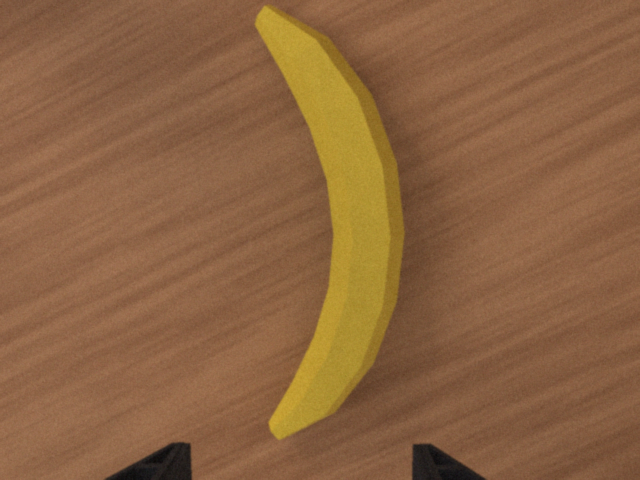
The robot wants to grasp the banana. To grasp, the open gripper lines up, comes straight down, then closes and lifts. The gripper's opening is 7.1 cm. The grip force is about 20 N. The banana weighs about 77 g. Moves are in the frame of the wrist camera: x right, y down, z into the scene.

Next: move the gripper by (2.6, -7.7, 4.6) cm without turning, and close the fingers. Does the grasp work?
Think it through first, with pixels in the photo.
Open fingertips: (283, 231) and (453, 230)
Their height above the table: 0.9 cm
Way in: clear.
The fingers overlap it by 1.7 cm from their tips.
Width at the pads: 2.9 cm
Once gripped, the pads press on it head-on.
Weight: about 77 g
Center of mass: (344, 233), 1.0 cm horizontally from the middle of where it's gripped
The pads can hold that.
Answer: Yes.
